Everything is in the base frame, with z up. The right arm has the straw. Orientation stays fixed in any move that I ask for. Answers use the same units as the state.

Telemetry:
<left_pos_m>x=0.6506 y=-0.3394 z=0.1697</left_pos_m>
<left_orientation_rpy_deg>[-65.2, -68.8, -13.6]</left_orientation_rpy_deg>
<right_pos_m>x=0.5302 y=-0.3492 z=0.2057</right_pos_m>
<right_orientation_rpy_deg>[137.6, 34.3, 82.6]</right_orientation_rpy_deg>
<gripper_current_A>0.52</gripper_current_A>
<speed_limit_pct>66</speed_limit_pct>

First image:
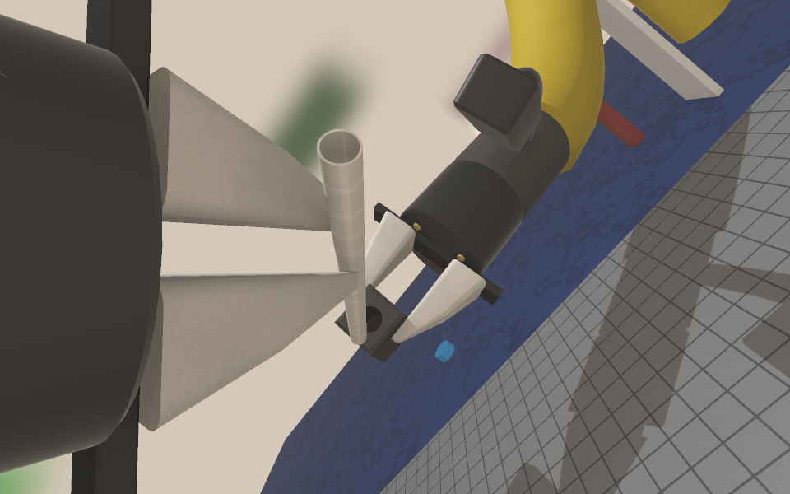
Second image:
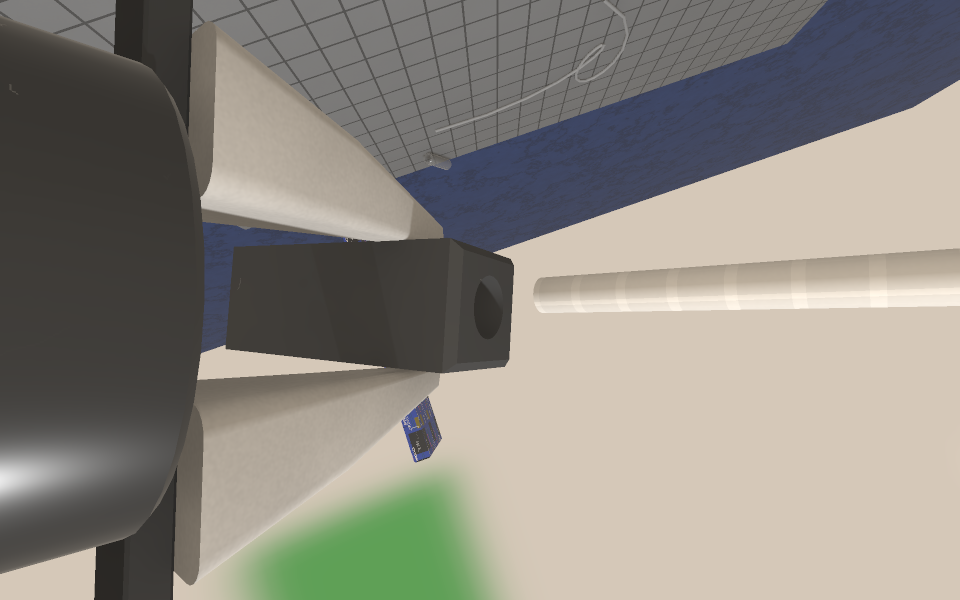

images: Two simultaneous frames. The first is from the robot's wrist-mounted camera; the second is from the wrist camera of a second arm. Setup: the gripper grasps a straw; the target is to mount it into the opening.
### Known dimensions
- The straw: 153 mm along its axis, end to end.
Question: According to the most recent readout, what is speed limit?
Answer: 66%
